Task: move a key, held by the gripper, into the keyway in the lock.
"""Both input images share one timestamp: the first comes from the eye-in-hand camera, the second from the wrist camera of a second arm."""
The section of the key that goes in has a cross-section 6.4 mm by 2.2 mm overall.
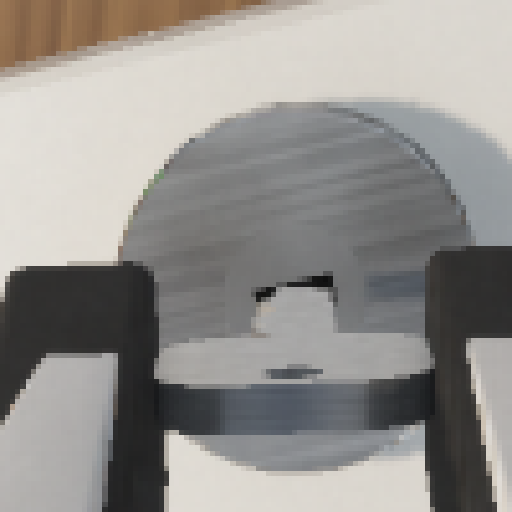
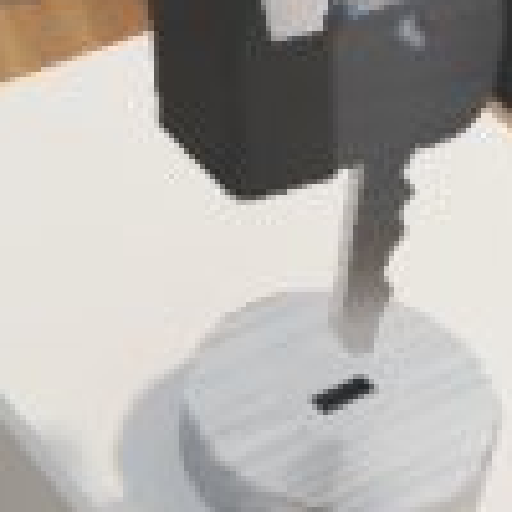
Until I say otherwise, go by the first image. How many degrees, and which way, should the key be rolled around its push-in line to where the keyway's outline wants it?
10° counterclockwise.
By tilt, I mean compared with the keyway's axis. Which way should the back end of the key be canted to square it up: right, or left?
It should be canted left.
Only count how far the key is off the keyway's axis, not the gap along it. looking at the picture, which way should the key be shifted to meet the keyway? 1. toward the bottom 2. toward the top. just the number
1
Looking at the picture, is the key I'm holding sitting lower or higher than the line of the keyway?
higher
